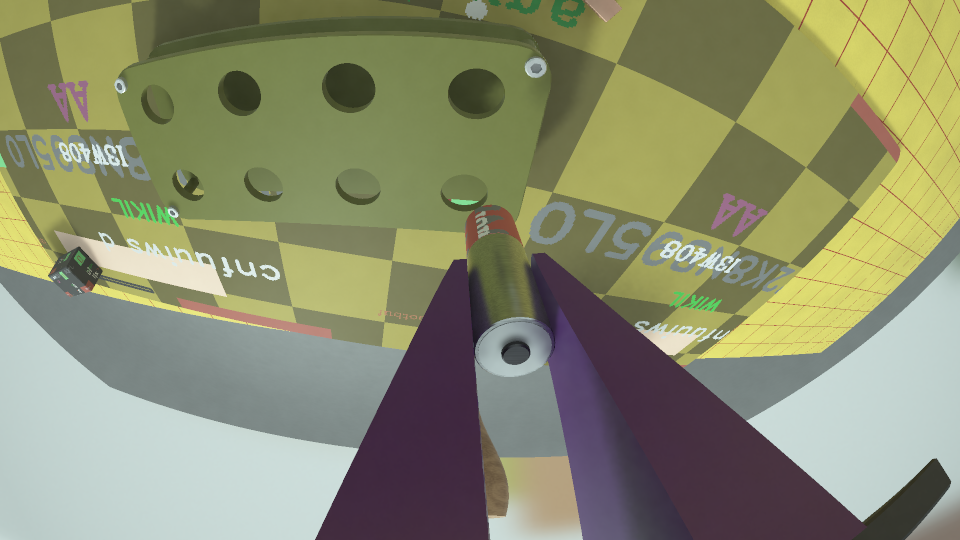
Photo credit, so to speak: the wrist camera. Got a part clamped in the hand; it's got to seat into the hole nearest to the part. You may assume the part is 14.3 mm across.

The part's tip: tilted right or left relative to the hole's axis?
left
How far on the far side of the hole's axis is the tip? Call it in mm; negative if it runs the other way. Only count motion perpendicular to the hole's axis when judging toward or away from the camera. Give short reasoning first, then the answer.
Tip at [489, 227], hole at [464, 193]
Gap along the axis ≈ 20.4 mm
Pushed straight in, it lands at [487, 183]
Its miss has a component of 9.7 px to the near side
Scale that way ≈ 2.4 px/mm
Offset = 9.7 / 2.4 = 4.0 mm
So: -4.0
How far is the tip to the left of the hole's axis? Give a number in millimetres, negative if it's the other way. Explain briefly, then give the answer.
Tip at [489, 227], hole at [464, 193]
Gap along the axis ≈ 20.4 mm
Pushed straight in, it lands at [487, 183]
Its miss has a component of 23.4 px right
Scale that way ≈ 3.08 px/mm
Offset = 23.4 / 3.08 = 7.6 mm
So: -7.6
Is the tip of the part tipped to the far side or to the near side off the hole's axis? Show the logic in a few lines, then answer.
If it were straight, the part would be seen about 44° from end-on
It's seen about 25° from end-on
Its rear end leans 44 - 25 = 19° to the near side, so its tip points to the far side
So: far side
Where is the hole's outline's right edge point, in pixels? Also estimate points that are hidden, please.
[488, 193]
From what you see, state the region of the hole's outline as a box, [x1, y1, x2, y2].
[440, 174, 488, 211]
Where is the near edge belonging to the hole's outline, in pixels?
[463, 174]
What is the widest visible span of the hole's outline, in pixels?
47
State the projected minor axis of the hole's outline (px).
37
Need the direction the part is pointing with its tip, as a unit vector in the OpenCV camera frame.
[-0.06, -0.51, 0.86]
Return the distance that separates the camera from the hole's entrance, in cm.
12.6 cm
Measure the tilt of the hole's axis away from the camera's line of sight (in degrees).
39
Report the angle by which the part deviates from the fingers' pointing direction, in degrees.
0
